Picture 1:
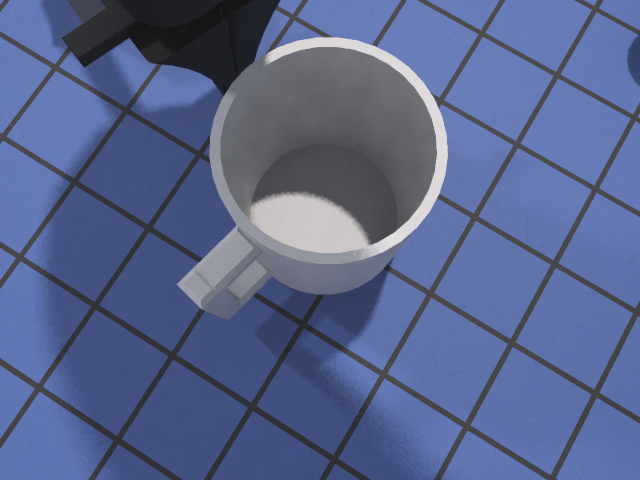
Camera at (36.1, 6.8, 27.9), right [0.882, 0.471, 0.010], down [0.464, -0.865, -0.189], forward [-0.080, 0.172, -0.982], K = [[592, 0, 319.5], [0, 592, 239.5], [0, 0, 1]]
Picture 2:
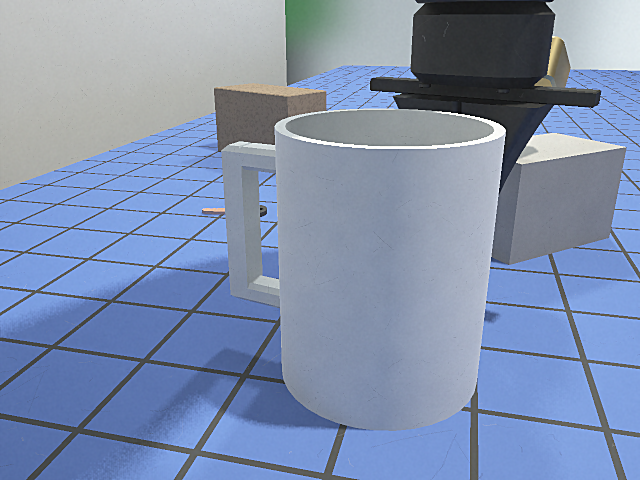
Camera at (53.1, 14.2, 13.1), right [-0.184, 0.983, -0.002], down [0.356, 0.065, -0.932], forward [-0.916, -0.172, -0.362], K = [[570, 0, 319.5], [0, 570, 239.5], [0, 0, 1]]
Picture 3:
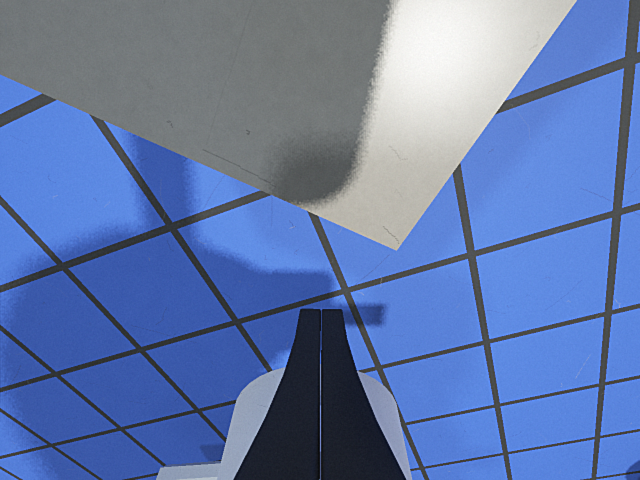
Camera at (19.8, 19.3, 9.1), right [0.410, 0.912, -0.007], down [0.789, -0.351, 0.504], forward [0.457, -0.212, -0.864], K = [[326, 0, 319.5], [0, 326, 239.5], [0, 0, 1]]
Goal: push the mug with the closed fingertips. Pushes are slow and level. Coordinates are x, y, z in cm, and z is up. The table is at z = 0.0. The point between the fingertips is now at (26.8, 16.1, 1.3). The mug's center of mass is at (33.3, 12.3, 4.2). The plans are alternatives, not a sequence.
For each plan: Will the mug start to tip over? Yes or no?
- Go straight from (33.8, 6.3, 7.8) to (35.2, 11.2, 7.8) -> No
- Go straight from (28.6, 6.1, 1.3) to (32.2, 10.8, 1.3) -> No
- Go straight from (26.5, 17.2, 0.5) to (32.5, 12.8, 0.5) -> No
